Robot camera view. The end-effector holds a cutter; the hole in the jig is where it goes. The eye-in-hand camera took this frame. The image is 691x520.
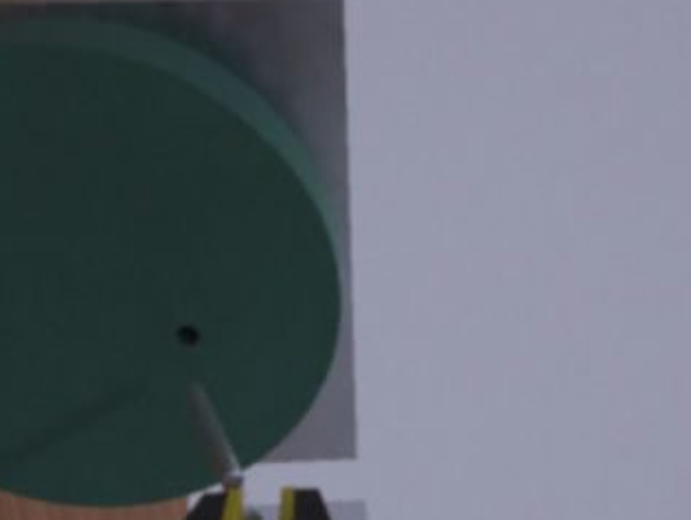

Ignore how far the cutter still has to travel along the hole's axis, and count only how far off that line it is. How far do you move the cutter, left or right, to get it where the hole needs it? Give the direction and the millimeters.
2 mm left

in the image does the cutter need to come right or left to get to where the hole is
left

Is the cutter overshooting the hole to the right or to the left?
right

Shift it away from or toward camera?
Toward

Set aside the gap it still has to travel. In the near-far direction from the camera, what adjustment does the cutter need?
Move it nearer the camera.

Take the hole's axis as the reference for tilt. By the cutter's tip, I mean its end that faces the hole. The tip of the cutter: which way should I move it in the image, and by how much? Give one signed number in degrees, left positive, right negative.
-20°

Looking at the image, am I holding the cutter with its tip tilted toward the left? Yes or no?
Yes
